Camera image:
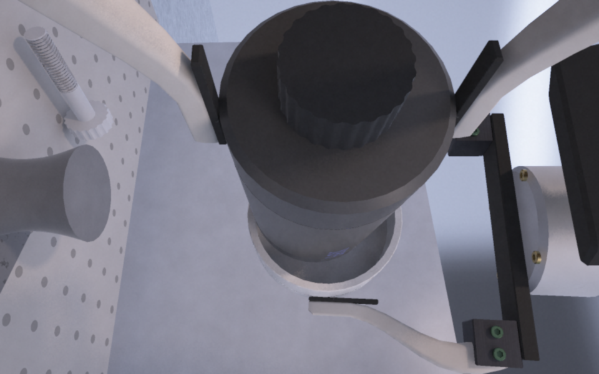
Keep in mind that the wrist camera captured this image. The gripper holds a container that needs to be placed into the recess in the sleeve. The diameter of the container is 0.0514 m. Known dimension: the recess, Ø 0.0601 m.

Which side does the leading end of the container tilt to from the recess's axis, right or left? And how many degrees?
2° left
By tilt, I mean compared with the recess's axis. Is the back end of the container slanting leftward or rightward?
It slants rightward.
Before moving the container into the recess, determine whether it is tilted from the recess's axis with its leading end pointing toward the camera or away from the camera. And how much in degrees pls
5° away
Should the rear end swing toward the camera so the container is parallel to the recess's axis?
no
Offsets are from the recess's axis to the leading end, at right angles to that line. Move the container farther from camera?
No
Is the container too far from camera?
Yes
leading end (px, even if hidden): (313, 201)
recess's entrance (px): (325, 212)
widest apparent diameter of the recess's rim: 141 px
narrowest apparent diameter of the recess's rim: 132 px
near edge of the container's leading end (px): (303, 256)
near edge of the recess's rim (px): (312, 282)
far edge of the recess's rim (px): (336, 150)
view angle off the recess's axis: 19°
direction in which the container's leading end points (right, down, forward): [-0.03, 0.29, 0.96]
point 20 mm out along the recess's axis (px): (328, 196)
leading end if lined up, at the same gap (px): (325, 210)
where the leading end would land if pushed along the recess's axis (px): (313, 203)
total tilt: 5°
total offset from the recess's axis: 6.3 mm
